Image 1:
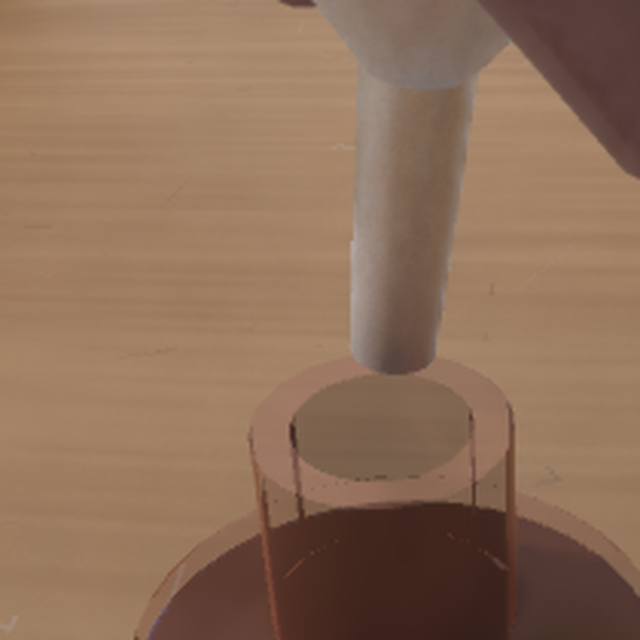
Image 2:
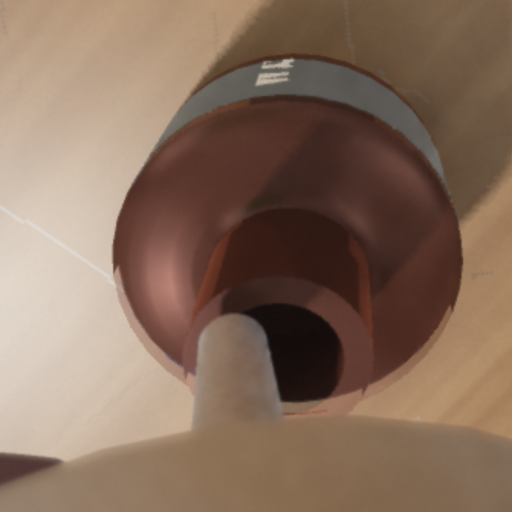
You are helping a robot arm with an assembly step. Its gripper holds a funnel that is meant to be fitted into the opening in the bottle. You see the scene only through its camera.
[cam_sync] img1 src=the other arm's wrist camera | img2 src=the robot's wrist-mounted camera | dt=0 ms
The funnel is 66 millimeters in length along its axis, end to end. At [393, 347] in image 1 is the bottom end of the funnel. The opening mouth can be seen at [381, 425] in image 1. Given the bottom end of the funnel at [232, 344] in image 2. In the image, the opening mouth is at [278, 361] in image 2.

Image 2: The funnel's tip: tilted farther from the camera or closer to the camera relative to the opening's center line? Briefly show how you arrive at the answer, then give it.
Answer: Tip at [232, 344]
20 mm back along its center line: [240, 458]
If it were straight, that would be at [204, 472]
The difference has a component of 16.5 px closer to the camera
At about 10.27 px/mm, that's 16.5 / 10.27 = 1.6 mm
Its tail end leans asin(1.6 / 20) = 5° that way, so its tip points farther from the camera
Final answer: farther
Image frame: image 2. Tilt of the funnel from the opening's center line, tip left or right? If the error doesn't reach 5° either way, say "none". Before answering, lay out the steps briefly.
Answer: Tip at [232, 344]
20 mm back along its center line: [240, 458]
If it were straight, that would be at [204, 472]
The difference has a component of 33.3 px right
At about 12.55 px/mm, that's 33.3 / 12.55 = 2.7 mm
Its tail end leans asin(2.7 / 20) = 8° that way, so its tip points left
Final answer: left
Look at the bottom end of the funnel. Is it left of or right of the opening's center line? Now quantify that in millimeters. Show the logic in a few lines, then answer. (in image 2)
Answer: Tip at [232, 344], opening at [278, 361]
Gap along the axis ≈ 3.2 mm
Pushed straight in, it lands at [236, 328]
Its miss has a component of 47.6 px left
Scale that way ≈ 9.59 px/mm
Offset = 47.6 / 9.59 = 5.0 mm
Final answer: 5.0 mm left
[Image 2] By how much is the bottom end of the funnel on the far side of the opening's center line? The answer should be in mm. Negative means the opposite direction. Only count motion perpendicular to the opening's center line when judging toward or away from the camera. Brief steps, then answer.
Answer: Image 2: tip at [232, 344], opening at [278, 361]
Image 1: tip at [393, 347], opening at [381, 425]
Let g be the gap along the axis, d the offset away from image 2's camera, and s the offset to the right in image 2
s ≈ -5.0 mm
In image 2 it looks -1.3 mm out along the axis: 0.53 g + 0.85 d + 0.04 s = -1.3
In image 1 it looks 6.0 mm out along the axis: 0.81 g - 0.2 d - 0.55 s = 6.0
Solving: g = 3.2 mm, d = -3.3 mm
Final answer: -3.3
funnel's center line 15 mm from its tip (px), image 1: [407, 184]
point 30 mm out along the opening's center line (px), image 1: [355, 57]
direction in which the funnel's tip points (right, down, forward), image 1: [-0.06, 0.84, 0.54]
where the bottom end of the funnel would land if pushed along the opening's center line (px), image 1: [395, 381]
